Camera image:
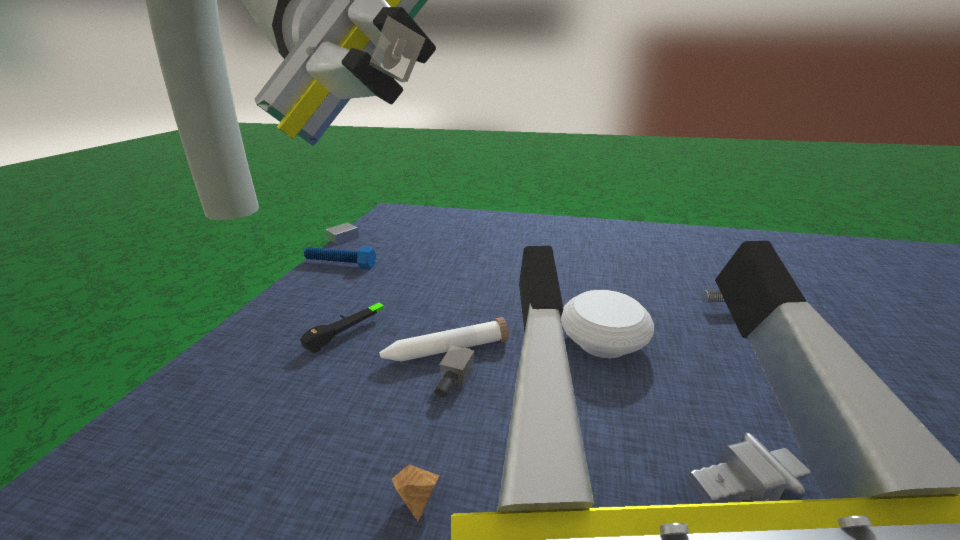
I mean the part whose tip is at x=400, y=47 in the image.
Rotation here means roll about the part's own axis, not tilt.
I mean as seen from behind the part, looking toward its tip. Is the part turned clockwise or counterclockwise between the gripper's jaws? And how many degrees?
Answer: 16° clockwise
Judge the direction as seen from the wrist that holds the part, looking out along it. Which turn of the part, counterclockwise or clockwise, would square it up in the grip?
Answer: counterclockwise
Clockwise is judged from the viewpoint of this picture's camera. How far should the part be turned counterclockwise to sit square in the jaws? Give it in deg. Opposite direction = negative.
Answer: -16
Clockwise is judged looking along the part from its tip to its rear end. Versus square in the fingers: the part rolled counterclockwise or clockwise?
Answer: counterclockwise
